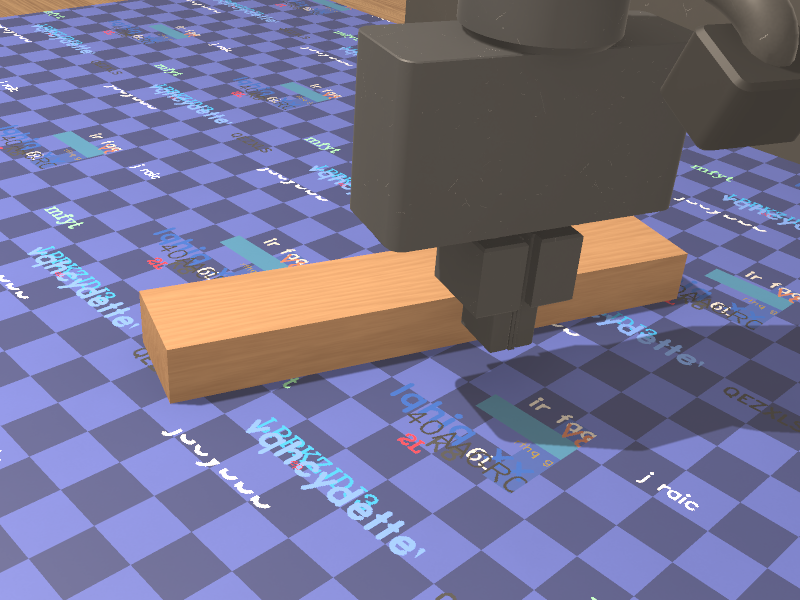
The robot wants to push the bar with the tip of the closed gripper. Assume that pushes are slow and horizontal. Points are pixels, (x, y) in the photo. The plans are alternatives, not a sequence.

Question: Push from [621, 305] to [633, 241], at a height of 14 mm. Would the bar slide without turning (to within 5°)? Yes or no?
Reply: No

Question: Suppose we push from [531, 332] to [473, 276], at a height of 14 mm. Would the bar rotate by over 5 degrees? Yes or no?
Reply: Yes

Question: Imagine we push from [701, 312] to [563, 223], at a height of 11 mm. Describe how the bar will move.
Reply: It slides, and turns counterclockwise by about 30° (seen from above).

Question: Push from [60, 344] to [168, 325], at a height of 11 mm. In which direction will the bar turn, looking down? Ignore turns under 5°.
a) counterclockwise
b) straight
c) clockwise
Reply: b

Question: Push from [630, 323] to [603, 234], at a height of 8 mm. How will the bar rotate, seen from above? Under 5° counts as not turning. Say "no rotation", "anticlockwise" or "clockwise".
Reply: anticlockwise
